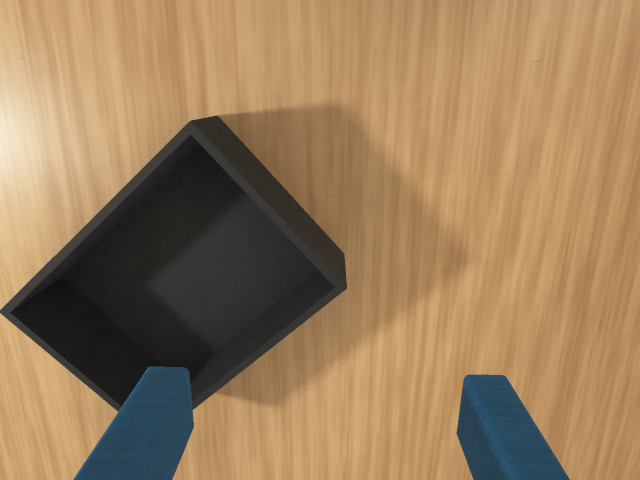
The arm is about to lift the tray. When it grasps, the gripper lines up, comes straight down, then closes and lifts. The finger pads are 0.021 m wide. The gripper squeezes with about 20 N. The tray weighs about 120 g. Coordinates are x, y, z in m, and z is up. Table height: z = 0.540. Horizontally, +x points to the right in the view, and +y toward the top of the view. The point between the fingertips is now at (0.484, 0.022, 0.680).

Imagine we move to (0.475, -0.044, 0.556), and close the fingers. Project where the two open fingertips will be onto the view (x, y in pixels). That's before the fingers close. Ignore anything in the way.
(248, 358) and (376, 361)

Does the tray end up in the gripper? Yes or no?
No
